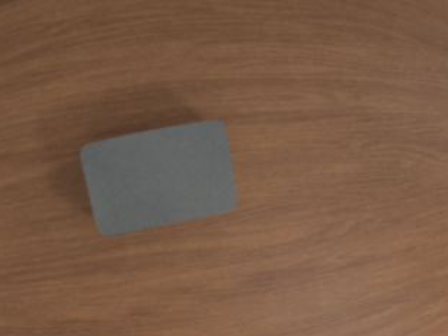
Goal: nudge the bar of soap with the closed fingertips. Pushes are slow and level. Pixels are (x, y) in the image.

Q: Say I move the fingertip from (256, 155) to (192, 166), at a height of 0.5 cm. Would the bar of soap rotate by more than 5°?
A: No
